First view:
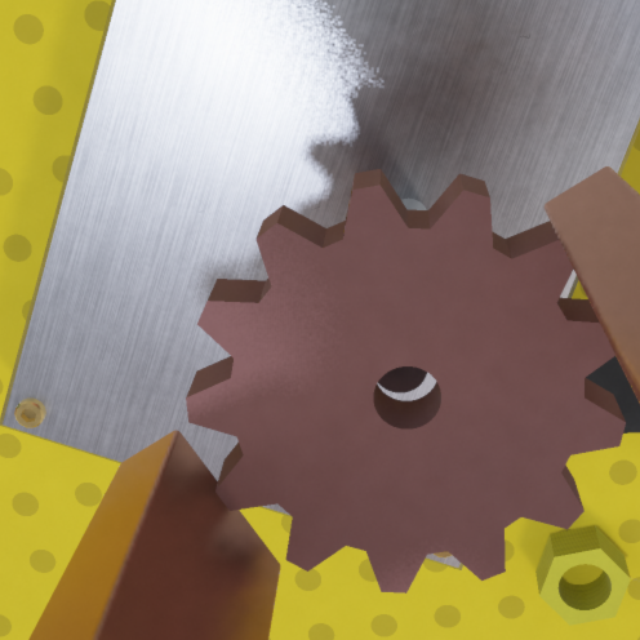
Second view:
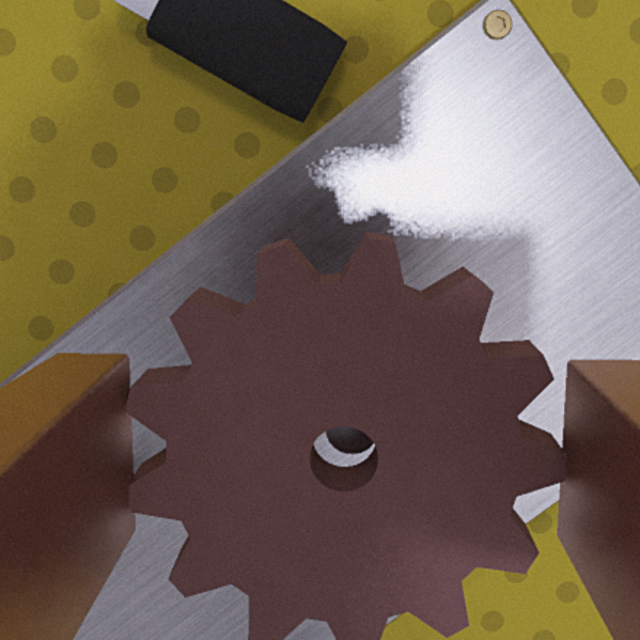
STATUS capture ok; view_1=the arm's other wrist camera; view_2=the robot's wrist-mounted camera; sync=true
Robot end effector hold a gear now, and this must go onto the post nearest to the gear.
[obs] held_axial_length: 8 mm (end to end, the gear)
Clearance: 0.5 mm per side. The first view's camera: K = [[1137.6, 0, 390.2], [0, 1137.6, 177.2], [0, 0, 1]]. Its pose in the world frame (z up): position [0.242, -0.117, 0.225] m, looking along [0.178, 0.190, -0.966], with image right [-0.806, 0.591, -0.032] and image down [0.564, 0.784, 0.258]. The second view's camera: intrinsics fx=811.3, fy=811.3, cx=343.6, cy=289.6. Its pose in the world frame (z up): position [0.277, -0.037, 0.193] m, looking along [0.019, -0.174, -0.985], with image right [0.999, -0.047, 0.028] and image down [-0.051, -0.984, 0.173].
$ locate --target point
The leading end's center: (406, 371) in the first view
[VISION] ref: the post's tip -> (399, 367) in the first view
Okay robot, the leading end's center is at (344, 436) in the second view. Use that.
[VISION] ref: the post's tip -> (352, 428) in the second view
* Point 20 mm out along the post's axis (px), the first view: (395, 447)
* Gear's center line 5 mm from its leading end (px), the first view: (407, 388)
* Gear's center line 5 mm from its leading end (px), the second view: (344, 451)
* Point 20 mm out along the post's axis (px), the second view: (360, 496)
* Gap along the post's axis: 2.5 mm
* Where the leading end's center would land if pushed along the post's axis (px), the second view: (343, 429)
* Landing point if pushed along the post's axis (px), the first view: (406, 362)
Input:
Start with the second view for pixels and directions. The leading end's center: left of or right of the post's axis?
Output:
Left
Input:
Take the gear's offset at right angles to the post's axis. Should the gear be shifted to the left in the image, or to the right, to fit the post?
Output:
It should be shifted to the right.
